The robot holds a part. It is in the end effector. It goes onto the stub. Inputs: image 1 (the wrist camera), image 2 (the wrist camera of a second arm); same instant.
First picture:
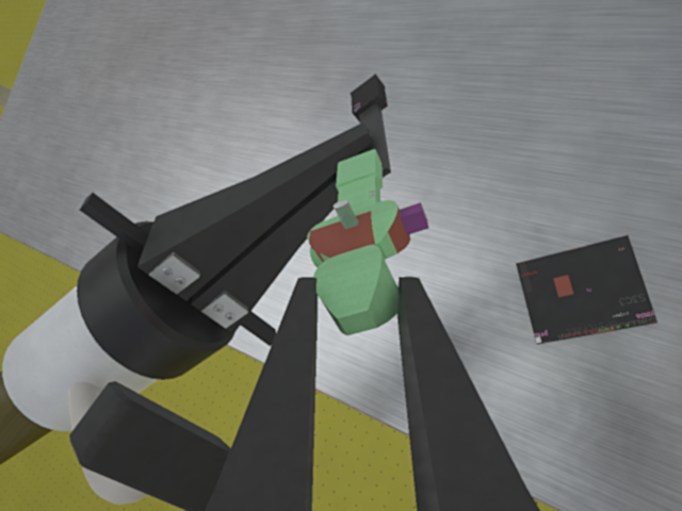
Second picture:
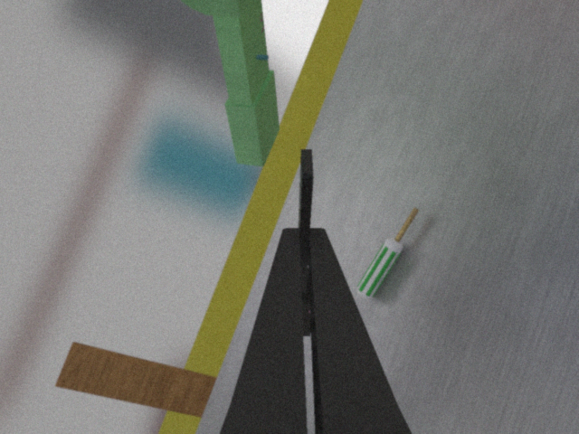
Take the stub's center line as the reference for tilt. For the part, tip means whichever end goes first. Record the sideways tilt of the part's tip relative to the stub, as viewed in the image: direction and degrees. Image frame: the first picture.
Right, 2°
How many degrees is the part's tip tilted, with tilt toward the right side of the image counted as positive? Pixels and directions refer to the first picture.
2°
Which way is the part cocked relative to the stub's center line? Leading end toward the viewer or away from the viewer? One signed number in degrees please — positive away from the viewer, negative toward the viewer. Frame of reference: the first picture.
3
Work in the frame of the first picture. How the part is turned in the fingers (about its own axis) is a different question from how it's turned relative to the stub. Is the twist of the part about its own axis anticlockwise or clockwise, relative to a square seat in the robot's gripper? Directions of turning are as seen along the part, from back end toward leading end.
anticlockwise
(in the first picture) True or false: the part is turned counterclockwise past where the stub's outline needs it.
False
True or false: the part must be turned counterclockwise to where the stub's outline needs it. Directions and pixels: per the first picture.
True
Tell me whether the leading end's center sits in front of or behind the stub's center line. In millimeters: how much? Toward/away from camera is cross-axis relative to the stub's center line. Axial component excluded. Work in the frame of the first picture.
11 mm in front
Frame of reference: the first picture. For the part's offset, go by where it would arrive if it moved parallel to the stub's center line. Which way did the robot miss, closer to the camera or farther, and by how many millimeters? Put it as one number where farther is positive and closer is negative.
-11 mm
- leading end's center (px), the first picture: (359, 163)
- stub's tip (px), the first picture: (377, 178)
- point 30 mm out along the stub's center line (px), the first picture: (383, 222)
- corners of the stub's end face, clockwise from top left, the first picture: (367, 183), (386, 170), (388, 173), (369, 185)
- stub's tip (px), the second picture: (307, 160)
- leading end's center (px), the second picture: (259, 146)
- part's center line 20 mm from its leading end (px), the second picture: (249, 78)
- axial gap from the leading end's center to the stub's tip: 5 mm
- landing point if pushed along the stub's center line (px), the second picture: (259, 160)
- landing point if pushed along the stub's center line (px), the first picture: (359, 156)
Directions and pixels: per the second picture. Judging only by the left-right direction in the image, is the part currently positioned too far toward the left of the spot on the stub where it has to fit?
Yes
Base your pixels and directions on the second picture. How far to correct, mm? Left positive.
-13 mm
